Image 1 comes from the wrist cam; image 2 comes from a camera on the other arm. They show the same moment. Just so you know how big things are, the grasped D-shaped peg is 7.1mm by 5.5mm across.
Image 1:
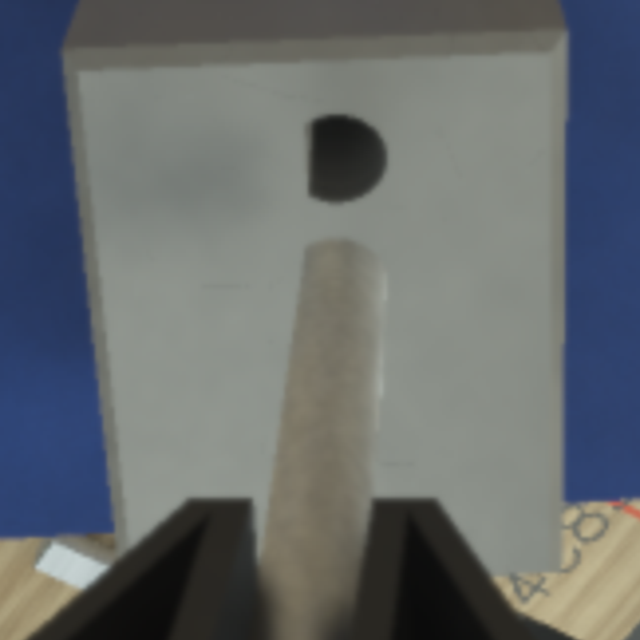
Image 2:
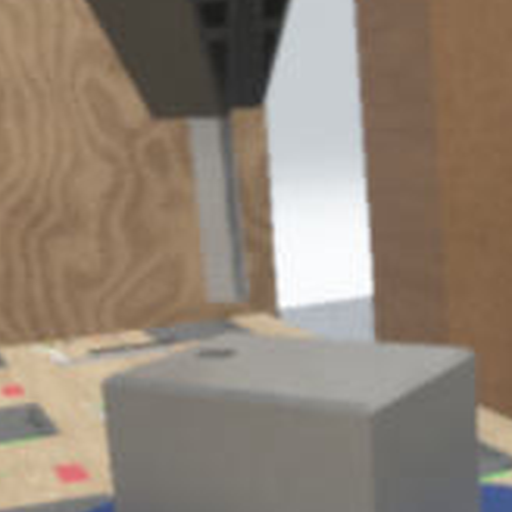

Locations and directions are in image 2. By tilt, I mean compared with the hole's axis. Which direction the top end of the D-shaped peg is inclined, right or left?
It is inclined to the left.

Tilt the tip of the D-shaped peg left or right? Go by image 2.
Left

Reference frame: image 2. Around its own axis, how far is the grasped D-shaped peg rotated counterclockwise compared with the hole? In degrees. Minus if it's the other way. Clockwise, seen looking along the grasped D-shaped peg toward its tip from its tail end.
0

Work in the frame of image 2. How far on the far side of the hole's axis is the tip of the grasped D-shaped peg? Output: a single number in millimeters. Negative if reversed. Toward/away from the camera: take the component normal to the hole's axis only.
-2.4

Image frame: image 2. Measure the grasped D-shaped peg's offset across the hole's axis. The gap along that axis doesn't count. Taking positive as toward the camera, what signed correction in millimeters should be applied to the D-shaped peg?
-2.4 mm

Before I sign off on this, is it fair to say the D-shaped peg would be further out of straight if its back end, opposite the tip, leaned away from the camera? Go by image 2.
No

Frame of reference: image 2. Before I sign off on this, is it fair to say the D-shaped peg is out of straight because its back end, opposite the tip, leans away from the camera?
No

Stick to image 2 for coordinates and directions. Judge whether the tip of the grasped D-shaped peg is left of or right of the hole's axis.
Right

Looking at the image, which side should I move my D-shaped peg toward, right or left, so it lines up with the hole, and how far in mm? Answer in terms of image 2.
Left, 3.2 mm
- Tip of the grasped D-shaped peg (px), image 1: [336, 279]
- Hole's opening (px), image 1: [336, 159]
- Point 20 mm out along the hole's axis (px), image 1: [332, 315]
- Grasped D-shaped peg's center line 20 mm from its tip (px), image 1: [315, 470]
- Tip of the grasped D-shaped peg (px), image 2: [228, 300]
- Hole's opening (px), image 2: [214, 354]
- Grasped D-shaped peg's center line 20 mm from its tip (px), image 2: [216, 183]
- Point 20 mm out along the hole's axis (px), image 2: [205, 240]
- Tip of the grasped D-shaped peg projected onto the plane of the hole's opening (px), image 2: [232, 356]
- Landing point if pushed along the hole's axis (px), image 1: [338, 206]
